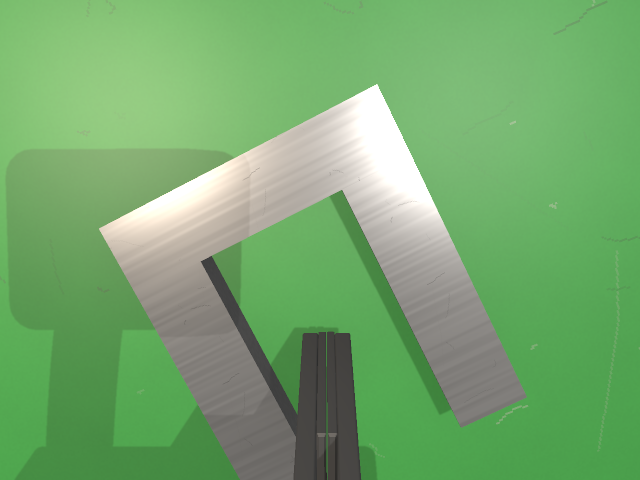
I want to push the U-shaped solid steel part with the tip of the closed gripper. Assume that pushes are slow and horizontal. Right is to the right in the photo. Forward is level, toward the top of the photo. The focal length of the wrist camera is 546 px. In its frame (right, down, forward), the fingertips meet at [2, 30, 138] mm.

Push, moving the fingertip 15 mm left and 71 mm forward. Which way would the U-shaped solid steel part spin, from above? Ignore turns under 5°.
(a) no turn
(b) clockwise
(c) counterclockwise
a

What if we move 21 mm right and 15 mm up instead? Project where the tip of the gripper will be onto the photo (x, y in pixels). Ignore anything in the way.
[420, 380]
